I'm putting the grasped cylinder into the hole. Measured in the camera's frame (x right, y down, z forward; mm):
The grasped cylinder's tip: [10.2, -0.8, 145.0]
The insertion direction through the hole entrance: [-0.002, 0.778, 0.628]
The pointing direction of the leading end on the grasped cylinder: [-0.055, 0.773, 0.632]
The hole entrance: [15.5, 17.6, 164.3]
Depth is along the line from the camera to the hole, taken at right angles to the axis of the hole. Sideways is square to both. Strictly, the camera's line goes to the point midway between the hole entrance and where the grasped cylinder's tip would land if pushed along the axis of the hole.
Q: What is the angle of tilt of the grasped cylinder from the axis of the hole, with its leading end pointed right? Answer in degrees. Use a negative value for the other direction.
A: -3
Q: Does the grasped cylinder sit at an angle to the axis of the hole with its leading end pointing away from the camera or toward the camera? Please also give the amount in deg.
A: 0 deg
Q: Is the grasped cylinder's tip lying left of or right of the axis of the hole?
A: Left
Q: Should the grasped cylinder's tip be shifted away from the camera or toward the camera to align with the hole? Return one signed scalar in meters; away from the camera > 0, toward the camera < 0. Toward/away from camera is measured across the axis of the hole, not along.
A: 0.0041
